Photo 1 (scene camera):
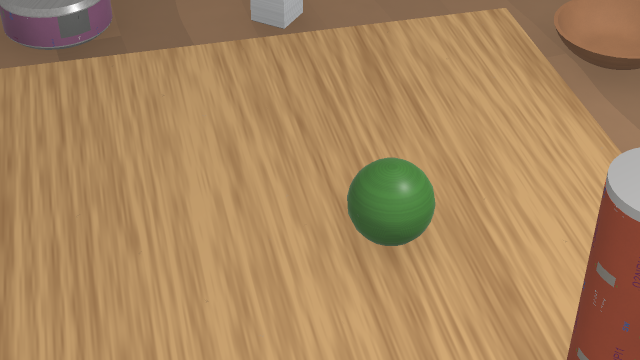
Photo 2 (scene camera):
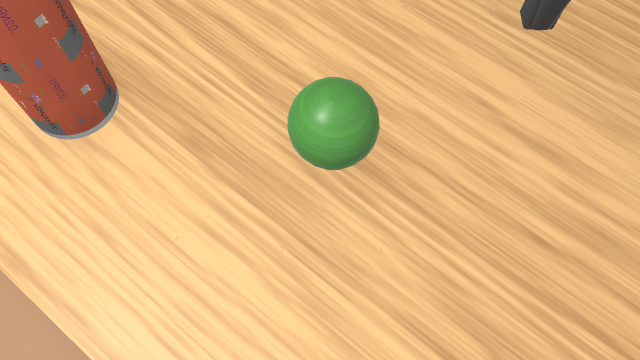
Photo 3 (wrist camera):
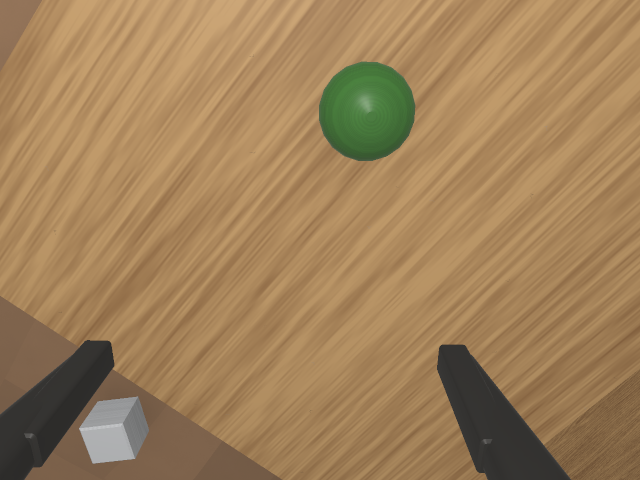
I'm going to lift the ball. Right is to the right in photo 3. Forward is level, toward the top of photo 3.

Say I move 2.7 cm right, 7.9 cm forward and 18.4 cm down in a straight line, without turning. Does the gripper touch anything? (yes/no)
no
